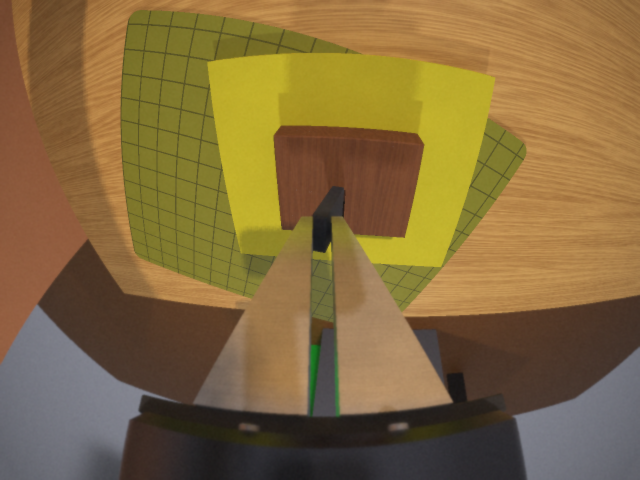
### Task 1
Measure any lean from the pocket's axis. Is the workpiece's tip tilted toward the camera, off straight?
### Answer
No.
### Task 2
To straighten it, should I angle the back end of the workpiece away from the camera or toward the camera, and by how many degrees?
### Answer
Away from the camera, 6 degrees
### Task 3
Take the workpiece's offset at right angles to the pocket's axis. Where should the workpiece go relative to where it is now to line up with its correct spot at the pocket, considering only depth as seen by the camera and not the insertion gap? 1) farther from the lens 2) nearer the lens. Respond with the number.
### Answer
1
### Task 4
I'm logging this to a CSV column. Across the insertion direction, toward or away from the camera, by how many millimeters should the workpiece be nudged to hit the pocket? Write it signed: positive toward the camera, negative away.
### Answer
-4.1
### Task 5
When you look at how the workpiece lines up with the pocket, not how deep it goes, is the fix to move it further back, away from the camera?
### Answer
Yes
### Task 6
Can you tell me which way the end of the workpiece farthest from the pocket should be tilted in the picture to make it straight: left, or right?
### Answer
Right
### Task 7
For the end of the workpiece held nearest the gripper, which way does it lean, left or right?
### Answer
left
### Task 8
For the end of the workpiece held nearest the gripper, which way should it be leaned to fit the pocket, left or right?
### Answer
right
